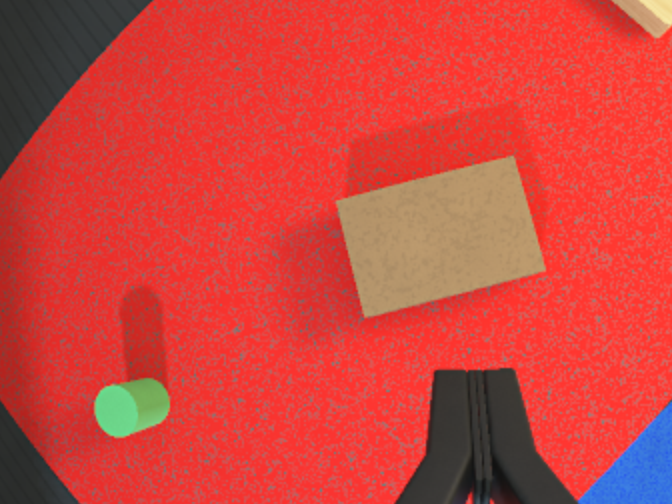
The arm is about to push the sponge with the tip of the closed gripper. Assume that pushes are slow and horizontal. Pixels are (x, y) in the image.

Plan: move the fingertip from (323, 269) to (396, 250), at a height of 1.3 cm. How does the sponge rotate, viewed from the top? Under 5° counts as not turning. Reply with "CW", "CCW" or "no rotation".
no rotation
